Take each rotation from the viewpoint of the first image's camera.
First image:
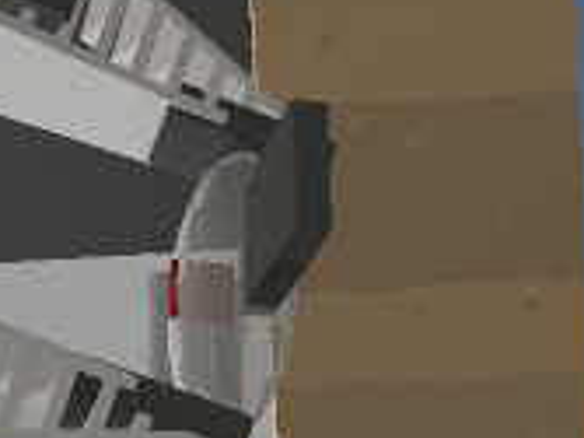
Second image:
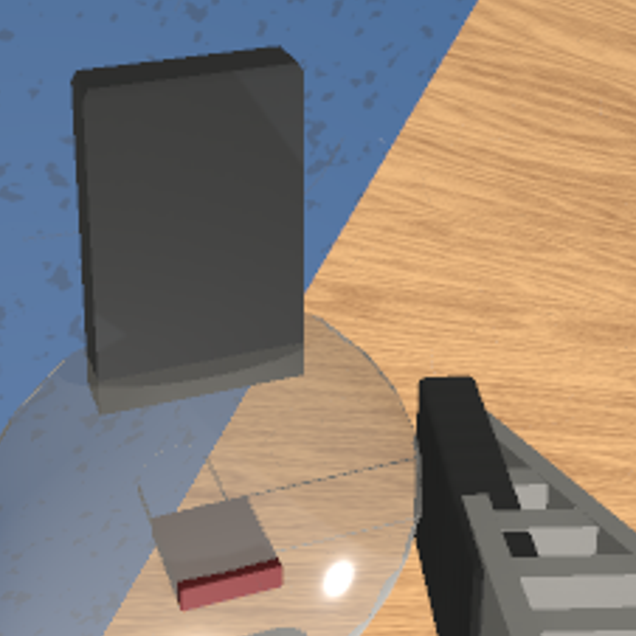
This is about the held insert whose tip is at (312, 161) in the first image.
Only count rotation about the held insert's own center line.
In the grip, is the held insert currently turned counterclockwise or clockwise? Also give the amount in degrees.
Counterclockwise, 17 deg
